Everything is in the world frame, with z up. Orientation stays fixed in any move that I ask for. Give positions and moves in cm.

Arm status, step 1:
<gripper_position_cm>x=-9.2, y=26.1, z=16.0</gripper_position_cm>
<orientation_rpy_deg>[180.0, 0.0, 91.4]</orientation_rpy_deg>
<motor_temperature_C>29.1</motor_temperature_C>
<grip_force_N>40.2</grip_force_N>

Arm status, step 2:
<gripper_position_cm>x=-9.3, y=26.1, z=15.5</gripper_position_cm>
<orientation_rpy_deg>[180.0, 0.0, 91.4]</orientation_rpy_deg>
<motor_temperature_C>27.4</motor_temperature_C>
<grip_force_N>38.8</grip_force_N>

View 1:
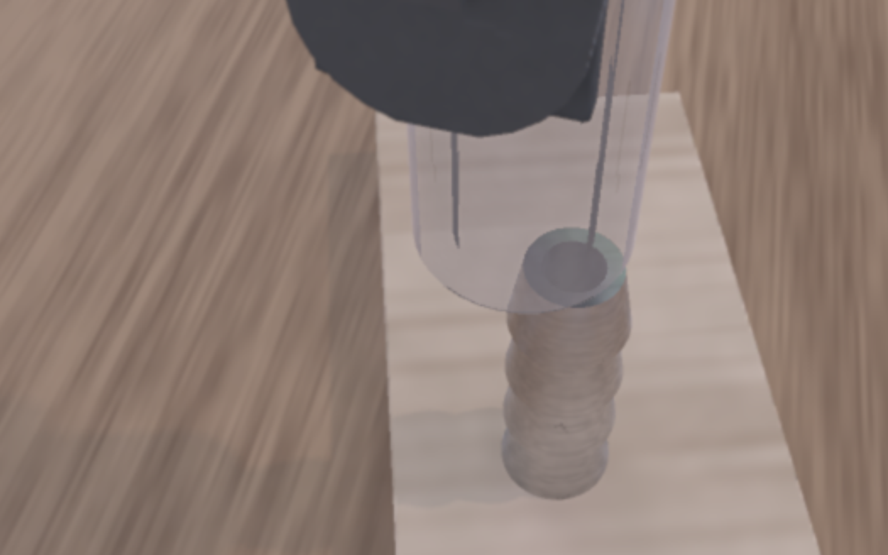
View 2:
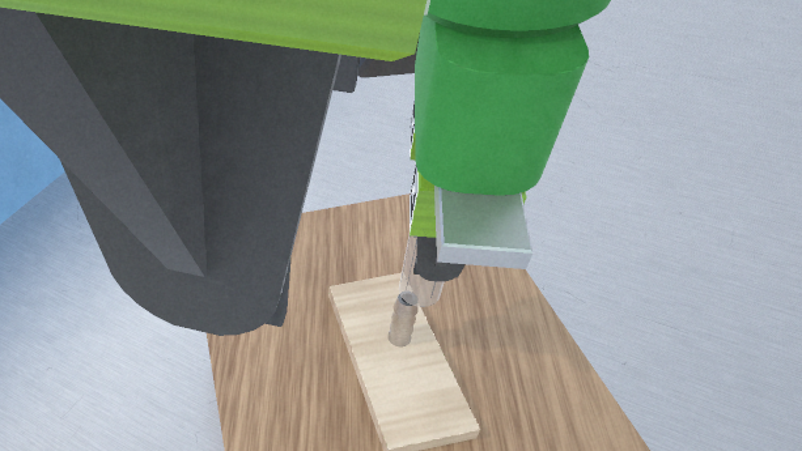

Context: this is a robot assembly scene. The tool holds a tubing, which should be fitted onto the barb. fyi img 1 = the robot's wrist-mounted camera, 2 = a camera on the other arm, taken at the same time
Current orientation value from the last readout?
[180.0, 0.0, 91.4]

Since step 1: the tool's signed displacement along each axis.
x=-0.1, y=0.0, z=-0.5
